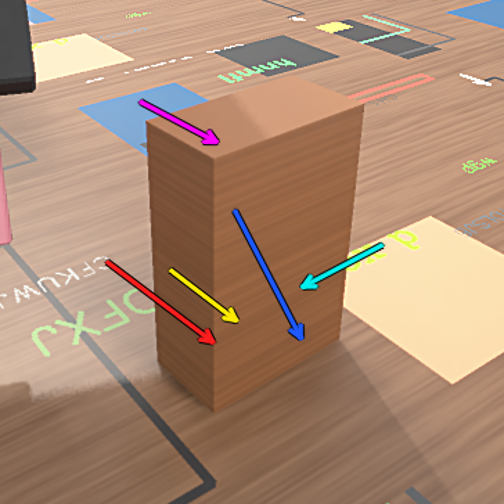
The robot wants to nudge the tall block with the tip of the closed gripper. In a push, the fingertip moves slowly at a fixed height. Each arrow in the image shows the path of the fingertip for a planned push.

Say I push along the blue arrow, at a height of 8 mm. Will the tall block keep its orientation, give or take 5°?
No
